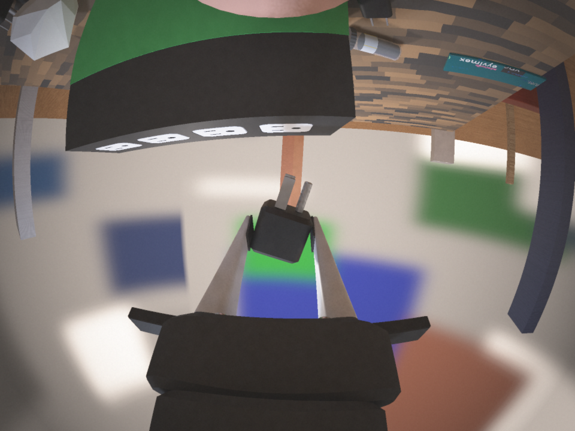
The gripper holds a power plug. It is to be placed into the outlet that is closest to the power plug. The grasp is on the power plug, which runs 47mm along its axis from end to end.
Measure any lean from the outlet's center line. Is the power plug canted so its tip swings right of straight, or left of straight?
Right
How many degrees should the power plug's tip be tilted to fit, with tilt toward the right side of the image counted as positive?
-19.8°
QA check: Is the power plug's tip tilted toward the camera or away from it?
The tip is tilted 4.8° toward the camera.
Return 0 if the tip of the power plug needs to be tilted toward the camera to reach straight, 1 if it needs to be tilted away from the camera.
1
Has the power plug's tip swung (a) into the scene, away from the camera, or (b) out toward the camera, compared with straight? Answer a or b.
b
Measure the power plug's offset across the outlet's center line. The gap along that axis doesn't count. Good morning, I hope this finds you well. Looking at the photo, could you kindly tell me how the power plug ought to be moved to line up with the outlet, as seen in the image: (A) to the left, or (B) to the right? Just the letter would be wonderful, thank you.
A
